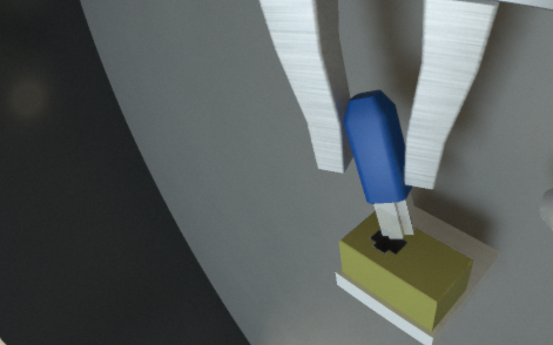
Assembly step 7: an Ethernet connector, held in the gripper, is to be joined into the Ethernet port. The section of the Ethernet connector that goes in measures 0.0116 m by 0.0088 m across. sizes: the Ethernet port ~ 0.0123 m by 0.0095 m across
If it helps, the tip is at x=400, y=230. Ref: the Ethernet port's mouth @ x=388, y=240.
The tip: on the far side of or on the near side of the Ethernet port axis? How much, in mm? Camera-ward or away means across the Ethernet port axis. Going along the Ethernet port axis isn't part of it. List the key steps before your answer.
Tip at x=400, y=230, Ethernet port at x=388, y=240
Gap along the axis ≈ 9.2 mm
Pushed straight in, it lands at x=399, y=247
Its miss has a component of 6.4 px to the near side
Scale that way ≈ 2.02 px/mm
Offset = 6.4 / 2.02 = 3.2 mm
So: 3.2 mm to the near side
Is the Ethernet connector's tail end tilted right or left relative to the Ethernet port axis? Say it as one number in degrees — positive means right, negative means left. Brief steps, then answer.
Tip at x=400, y=230
30 mm back along its center line: x=380, y=152
If it were straight, that would be at x=403, y=163
The difference has a component of 23.4 px left
At about 3.17 px/mm, that's 23.4 / 3.17 = 7.4 mm
Its tail end leans asin(7.4 / 30) = 14° that way, so its tip points right
So: -14
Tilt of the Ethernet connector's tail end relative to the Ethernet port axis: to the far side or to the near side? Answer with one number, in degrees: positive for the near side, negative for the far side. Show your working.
If it were straight, the Ethernet connector would be seen about 43° from end-on
It's seen about 60° from end-on
Its tail end leans 60 - 43 = 17° to the far side, so its tip points to the near side
So: -17
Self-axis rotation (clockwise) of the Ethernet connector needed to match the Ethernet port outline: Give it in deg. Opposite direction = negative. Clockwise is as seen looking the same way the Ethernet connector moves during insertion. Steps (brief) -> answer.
Across its tip, its midline runs from x=385, y=231 to x=416, y=229
Matched to the Ethernet port, that would run from x=388, y=227 to x=413, y=233
So it's rolled about 23° counterclockwise
So: 23
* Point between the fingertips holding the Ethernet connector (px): x=378, y=167
